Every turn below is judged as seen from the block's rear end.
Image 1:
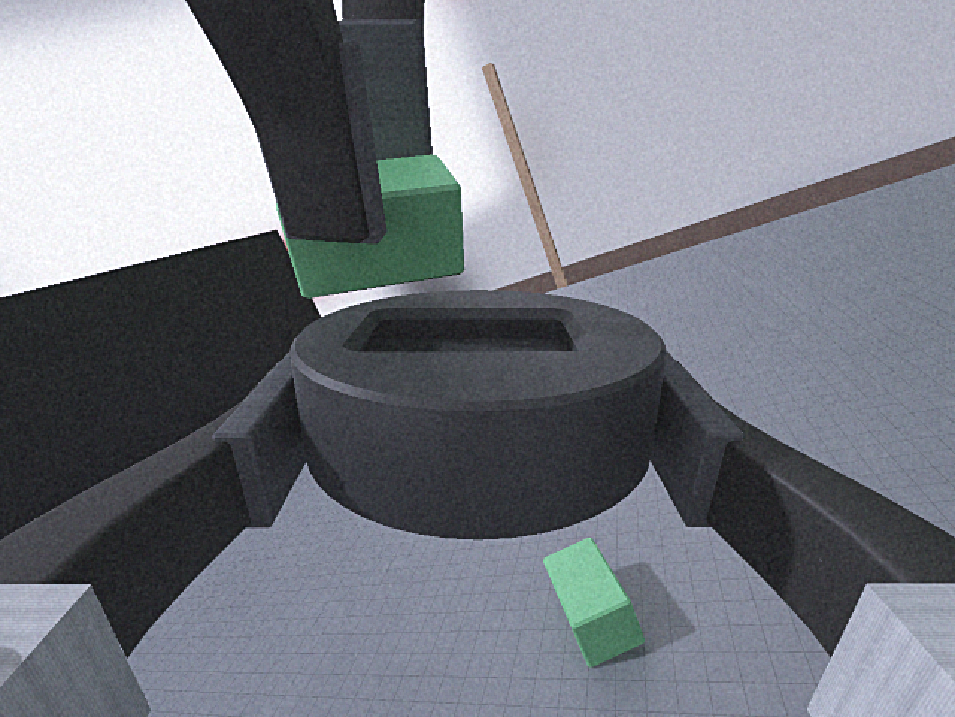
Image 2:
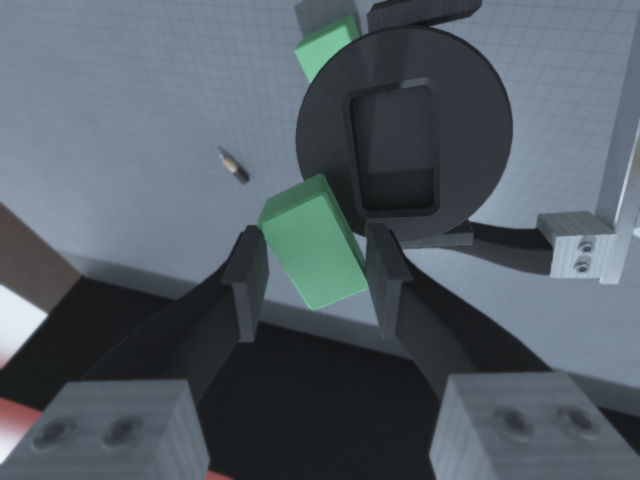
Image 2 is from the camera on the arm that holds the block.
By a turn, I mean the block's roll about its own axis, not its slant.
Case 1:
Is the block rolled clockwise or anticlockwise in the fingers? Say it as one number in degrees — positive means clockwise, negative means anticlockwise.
-26
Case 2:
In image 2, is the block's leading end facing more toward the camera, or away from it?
Away
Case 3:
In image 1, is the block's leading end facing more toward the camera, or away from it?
Away
